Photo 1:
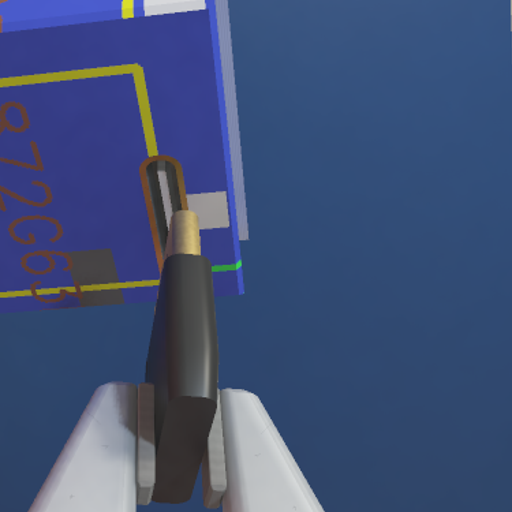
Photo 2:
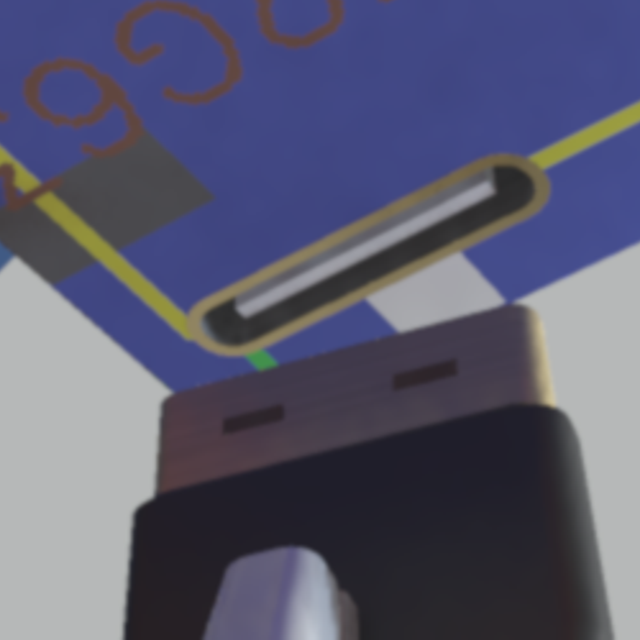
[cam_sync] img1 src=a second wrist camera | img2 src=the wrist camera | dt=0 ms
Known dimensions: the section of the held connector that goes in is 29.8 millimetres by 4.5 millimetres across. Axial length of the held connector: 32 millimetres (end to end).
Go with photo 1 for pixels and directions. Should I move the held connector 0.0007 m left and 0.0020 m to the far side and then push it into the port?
Not yet. That move goes the wrong way. Roll the held connector 14° counterclockwise, as seen from its back end. Move the held connector 0.0007 m left and 0.0020 m to the near side. Then push it straight in.
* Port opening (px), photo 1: (170, 223)
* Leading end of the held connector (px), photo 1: (174, 270)
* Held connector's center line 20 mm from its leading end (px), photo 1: (177, 375)
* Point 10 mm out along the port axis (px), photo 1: (170, 266)
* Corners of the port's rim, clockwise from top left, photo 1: (143, 162), (174, 159), (193, 276), (166, 278)
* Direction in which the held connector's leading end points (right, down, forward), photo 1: [0.00, -0.59, 0.81]
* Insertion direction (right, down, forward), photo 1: [0.01, -0.59, 0.81]
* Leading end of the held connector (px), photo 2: (346, 365)
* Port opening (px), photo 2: (362, 259)
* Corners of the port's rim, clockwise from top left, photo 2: (190, 317), (509, 155), (545, 197), (228, 353)
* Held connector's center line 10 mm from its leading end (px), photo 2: (351, 479)
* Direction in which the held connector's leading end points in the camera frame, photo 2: [0.00, -0.59, 0.81]
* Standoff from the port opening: 0.0093 m
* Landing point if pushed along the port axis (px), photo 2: (343, 273)
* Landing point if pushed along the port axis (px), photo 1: (173, 230)
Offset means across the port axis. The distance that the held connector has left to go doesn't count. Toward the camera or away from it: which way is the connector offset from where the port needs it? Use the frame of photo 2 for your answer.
Away
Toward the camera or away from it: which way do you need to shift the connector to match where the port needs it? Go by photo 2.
Toward
